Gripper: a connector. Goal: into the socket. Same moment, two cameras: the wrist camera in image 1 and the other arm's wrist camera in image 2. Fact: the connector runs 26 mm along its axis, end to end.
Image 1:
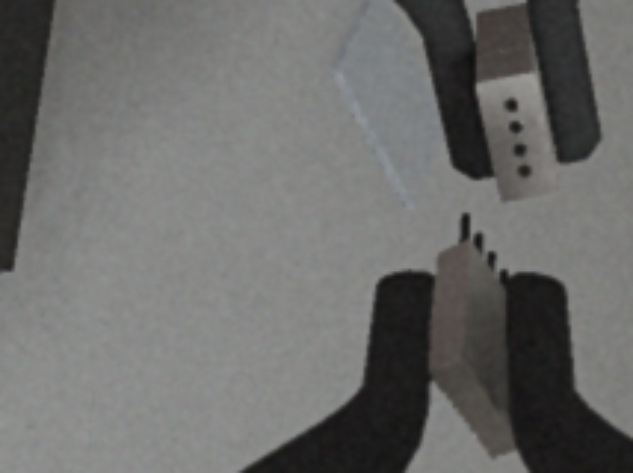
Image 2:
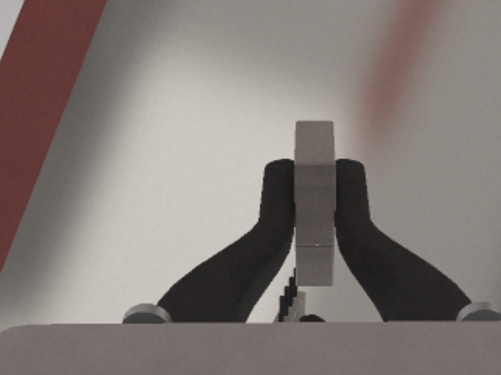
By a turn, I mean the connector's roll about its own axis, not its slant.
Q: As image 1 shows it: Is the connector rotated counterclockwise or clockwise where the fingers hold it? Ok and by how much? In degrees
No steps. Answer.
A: 31 degrees counterclockwise
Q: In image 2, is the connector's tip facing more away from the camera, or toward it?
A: Toward
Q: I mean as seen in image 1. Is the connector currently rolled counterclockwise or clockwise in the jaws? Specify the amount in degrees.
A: 31 degrees counterclockwise
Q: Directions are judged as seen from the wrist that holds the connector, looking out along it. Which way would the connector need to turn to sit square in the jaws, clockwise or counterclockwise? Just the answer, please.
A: Clockwise
